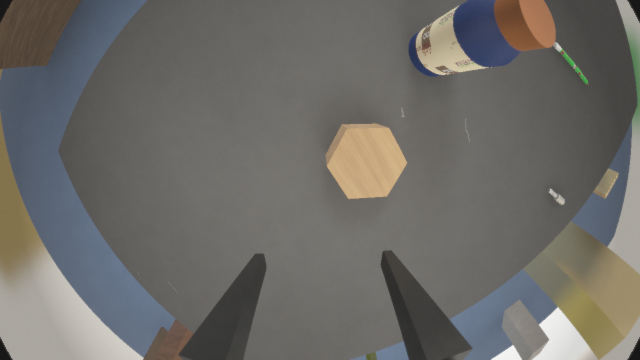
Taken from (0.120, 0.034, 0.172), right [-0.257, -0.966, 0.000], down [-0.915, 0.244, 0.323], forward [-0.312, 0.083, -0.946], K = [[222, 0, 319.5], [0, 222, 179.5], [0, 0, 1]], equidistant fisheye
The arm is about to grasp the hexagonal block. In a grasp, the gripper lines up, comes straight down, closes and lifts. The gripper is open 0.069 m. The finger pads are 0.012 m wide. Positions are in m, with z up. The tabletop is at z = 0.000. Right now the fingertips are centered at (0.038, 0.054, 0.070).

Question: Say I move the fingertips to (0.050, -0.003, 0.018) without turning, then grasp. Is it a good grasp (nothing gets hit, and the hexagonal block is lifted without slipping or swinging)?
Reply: No.

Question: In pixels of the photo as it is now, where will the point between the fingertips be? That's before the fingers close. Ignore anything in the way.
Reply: (390, 187)

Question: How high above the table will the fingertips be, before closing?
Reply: 0.018 m

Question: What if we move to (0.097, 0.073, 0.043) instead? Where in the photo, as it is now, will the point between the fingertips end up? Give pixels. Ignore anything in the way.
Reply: (268, 161)

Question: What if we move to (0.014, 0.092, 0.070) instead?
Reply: (277, 296)

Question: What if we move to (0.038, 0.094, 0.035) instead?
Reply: (271, 239)

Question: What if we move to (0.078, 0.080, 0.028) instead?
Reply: (272, 184)
